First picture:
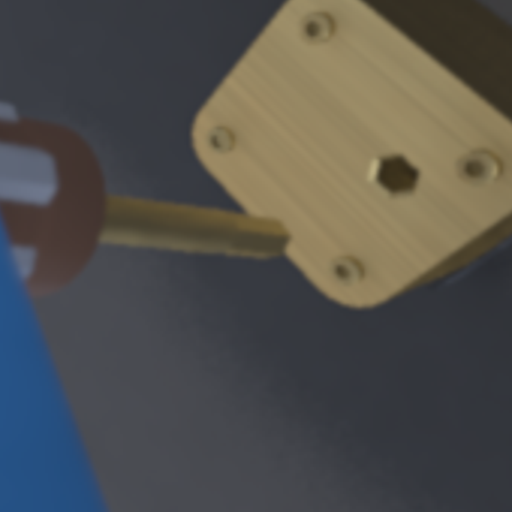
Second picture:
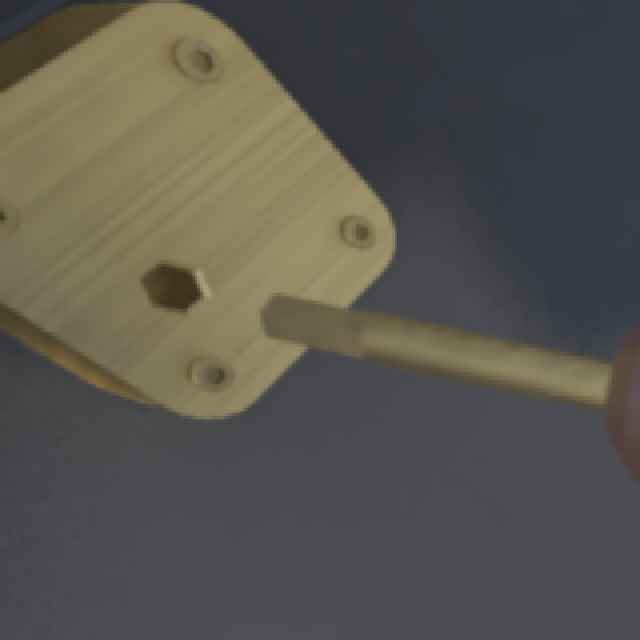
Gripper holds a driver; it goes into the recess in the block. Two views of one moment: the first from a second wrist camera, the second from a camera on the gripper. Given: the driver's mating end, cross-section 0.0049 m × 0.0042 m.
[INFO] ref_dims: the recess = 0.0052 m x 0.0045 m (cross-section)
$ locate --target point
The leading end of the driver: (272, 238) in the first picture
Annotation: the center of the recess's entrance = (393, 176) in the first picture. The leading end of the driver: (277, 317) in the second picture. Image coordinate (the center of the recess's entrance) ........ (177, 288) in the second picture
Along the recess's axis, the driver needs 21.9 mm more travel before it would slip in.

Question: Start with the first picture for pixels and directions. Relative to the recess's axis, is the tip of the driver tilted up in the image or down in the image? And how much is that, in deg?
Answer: Down, 16°

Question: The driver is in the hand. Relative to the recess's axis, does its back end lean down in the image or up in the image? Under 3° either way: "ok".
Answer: Up
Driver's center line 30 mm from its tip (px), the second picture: (583, 382)
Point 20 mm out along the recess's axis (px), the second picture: (289, 311)

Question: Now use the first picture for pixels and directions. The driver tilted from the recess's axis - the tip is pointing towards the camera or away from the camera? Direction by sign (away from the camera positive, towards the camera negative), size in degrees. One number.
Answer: 13

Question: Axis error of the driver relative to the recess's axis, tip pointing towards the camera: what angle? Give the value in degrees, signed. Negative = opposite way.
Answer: -13
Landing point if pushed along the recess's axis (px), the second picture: (154, 291)
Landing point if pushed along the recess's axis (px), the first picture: (397, 192)
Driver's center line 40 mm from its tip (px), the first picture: (13, 207)
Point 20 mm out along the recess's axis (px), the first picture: (279, 217)

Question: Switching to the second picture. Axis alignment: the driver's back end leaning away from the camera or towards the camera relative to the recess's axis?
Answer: Away

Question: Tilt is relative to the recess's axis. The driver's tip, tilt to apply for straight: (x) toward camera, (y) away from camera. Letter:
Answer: y

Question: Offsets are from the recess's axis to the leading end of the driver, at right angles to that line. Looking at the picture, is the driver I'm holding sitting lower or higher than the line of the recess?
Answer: lower

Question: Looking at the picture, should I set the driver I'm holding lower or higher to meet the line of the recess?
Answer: higher
